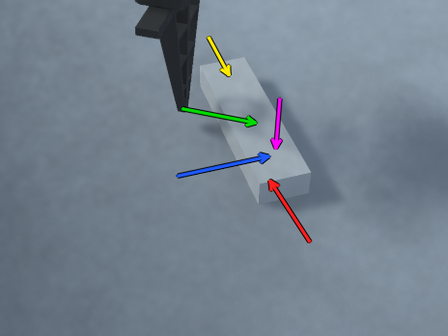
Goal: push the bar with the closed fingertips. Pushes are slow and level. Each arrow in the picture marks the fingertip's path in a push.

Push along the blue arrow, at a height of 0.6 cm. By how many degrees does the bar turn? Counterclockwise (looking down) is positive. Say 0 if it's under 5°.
19
